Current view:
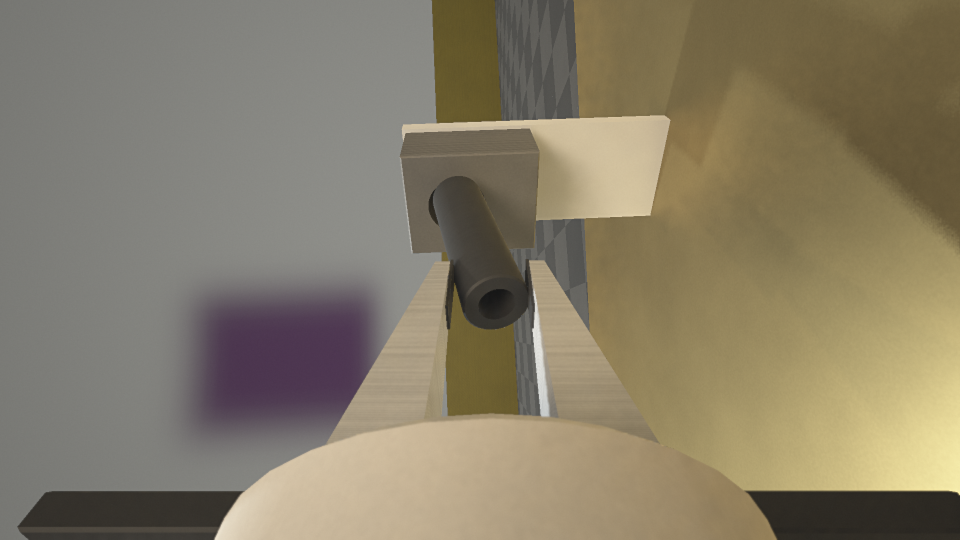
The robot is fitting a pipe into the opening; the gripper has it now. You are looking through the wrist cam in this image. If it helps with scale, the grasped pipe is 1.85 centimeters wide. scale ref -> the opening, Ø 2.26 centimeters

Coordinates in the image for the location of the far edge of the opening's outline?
(457, 231)

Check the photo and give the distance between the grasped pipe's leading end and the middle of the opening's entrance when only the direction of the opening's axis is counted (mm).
4 mm

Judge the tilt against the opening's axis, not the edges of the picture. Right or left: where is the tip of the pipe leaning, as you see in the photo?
left

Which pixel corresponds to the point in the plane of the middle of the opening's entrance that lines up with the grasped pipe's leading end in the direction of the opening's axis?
(457, 194)

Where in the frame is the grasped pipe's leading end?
(457, 198)

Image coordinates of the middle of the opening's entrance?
(457, 206)

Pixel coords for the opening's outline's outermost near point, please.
(456, 179)

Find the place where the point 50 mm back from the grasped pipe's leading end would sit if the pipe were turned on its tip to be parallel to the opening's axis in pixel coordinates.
(458, 275)

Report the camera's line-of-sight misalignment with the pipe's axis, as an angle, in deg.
27°

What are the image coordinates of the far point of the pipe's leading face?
(457, 220)

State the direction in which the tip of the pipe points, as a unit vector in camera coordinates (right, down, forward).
[-0.20, -0.55, 0.81]

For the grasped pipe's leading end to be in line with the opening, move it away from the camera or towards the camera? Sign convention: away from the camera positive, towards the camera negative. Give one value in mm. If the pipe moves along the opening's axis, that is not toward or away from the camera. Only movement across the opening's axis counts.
5

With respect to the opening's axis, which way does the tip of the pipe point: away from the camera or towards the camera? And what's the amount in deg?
0°

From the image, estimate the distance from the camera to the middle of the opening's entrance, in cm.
18.2 cm

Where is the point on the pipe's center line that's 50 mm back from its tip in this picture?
(485, 273)

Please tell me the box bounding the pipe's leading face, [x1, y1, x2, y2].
[432, 175, 481, 220]

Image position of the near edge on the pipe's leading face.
(456, 175)
